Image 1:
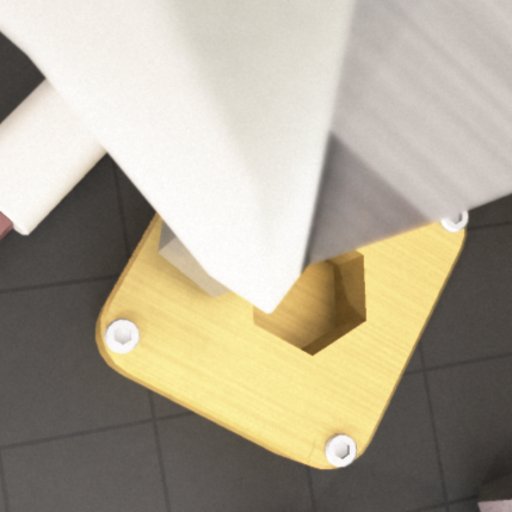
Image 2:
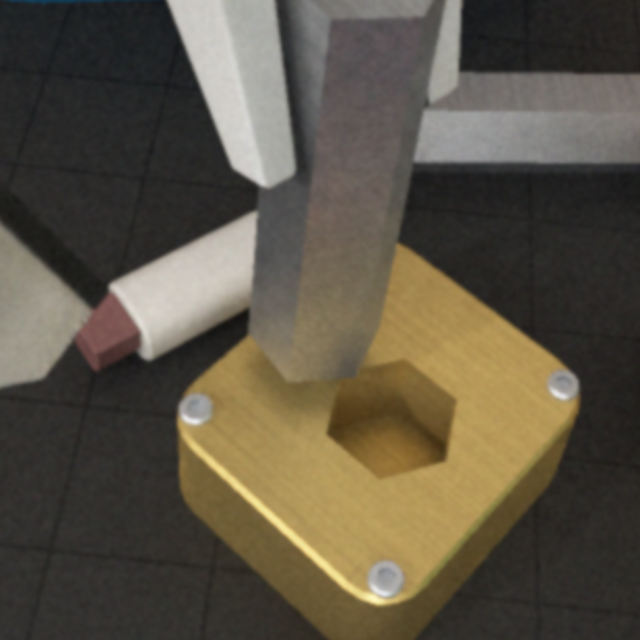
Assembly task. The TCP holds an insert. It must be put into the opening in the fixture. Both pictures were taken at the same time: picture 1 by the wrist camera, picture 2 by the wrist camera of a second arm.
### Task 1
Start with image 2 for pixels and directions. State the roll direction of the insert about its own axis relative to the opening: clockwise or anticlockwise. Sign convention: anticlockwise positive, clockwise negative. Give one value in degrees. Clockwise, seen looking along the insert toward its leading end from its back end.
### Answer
-10

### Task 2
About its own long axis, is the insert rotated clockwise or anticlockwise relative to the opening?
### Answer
Clockwise

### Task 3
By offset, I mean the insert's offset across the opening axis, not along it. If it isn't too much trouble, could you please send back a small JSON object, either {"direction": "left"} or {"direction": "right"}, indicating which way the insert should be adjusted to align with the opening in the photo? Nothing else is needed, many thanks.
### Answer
{"direction": "right"}

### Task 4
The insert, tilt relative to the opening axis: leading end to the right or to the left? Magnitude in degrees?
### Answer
2° left

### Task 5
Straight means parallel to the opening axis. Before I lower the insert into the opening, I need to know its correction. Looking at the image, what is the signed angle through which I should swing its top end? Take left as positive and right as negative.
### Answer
2°

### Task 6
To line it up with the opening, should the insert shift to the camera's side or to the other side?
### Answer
the camera's side

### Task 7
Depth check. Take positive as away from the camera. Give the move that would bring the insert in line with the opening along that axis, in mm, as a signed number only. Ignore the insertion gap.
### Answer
-12.3

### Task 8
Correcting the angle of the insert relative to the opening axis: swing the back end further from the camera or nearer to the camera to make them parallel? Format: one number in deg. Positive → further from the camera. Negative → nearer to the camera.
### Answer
1
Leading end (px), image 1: (223, 228)
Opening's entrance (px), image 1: (309, 288)
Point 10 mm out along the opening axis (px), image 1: (323, 283)
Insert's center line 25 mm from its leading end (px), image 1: (255, 206)
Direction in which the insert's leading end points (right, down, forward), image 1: [-0.32, 0.06, 0.95]
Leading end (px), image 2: (315, 328)
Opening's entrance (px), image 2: (392, 416)
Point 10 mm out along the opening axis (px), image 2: (397, 388)
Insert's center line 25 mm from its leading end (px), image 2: (325, 253)
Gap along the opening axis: 7.4 mm
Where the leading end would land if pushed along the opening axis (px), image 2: (313, 349)
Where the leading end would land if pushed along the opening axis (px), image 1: (216, 234)

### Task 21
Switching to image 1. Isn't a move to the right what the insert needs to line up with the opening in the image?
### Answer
Yes

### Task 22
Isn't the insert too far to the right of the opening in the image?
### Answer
No

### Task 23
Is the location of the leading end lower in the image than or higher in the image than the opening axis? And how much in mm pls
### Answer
9.9 mm higher
